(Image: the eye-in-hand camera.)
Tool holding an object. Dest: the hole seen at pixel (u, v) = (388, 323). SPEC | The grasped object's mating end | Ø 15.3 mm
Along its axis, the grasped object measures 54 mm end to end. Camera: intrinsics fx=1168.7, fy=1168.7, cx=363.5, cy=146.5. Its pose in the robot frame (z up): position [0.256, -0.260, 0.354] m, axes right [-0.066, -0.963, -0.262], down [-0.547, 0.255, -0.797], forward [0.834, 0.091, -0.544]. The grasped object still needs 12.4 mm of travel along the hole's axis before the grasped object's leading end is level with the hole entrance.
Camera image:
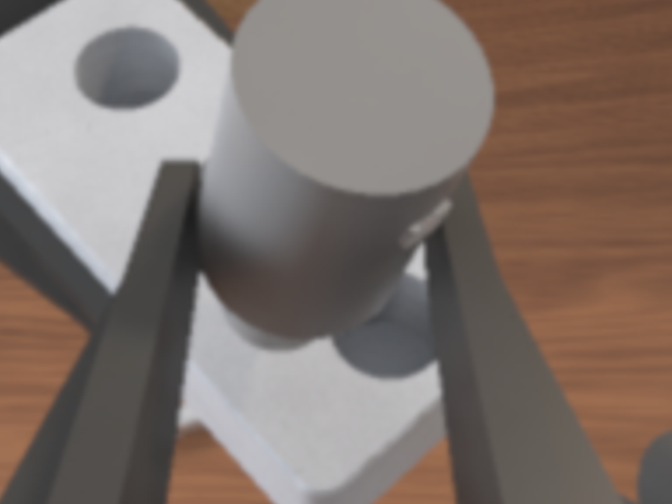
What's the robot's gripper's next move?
Tilt the object's rear end 10° to the left and 3° away from the viewer, pivoting on its tip. Shift the object 15.6 mm to the right and 3.1 mm away from the viewer. Then push it straight in.
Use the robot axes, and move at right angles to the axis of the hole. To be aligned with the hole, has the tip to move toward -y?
yes
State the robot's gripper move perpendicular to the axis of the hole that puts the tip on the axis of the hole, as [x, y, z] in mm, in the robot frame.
[1.8, -15.4, -3.7]
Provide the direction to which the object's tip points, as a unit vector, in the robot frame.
[0.44, 0.41, -0.80]
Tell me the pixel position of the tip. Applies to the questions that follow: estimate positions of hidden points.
(276, 299)
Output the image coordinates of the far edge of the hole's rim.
(389, 269)
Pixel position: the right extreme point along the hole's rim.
(449, 325)
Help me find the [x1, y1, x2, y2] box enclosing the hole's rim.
[328, 269, 448, 379]
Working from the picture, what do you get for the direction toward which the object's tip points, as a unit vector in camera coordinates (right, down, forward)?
[-0.22, 0.50, 0.84]
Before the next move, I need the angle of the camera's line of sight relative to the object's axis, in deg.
25°
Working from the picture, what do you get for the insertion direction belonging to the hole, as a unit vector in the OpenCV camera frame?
[-0.04, 0.56, 0.83]
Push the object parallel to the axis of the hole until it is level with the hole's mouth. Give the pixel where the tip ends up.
(278, 339)
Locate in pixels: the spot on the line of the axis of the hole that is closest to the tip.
(393, 283)
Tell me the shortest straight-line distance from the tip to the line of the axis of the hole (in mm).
15.9 mm
